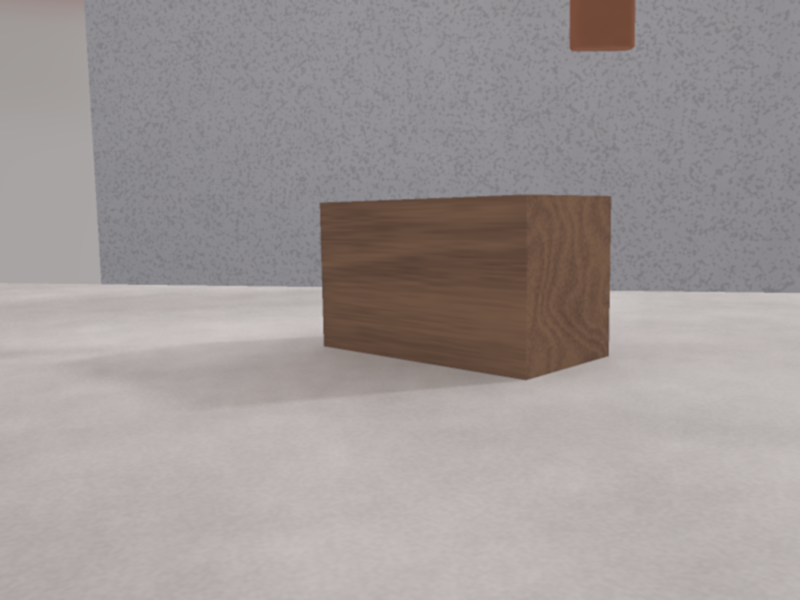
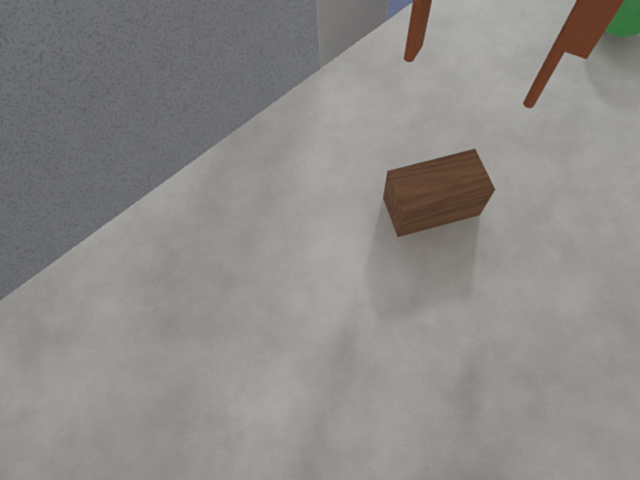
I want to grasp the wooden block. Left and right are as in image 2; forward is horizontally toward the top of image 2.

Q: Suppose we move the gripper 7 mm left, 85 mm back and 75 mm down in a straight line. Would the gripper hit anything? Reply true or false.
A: true
